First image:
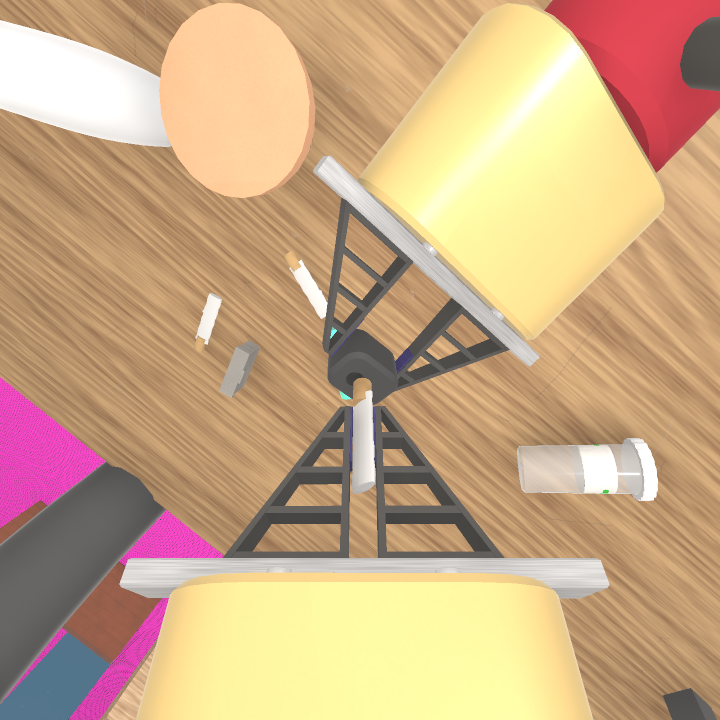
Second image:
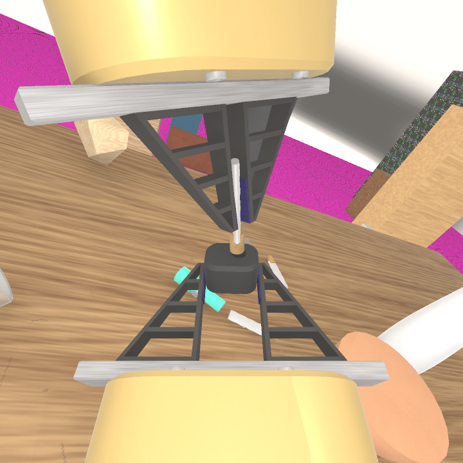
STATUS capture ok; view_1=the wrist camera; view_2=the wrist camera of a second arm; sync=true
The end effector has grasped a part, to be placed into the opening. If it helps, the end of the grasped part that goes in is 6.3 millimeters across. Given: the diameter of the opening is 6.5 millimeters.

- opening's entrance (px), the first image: (354, 379)
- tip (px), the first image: (362, 383)
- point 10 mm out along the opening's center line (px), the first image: (355, 398)
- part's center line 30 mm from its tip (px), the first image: (363, 458)
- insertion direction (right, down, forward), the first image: [-0.03, -0.60, 0.80]
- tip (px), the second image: (237, 250)
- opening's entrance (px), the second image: (239, 253)
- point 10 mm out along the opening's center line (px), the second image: (239, 235)
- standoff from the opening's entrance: 4 mm
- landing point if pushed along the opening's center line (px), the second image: (237, 256)
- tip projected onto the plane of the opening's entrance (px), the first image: (361, 376)

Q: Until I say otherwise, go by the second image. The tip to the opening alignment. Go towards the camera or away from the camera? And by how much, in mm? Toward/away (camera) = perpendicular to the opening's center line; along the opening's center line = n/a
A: away, 3 mm

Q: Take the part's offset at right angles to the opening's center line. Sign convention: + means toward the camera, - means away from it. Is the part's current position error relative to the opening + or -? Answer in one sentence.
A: The error is +.

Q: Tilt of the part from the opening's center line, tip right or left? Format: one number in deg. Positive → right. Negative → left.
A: 3

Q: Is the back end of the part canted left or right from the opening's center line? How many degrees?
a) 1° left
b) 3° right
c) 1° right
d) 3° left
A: d

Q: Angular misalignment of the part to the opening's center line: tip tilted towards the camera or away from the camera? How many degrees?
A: towards, 5°

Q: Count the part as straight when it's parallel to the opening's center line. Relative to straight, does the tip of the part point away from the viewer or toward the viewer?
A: toward

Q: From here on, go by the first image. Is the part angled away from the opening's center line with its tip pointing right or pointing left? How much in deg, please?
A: right, 2°

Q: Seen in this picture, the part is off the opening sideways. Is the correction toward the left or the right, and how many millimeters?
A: Toward the left, 3 mm

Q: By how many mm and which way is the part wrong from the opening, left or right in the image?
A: 3 mm right

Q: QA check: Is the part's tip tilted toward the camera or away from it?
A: The tip is tilted 5° toward the camera.

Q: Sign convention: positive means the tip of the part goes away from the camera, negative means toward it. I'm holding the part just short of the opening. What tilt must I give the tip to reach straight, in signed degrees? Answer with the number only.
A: 5
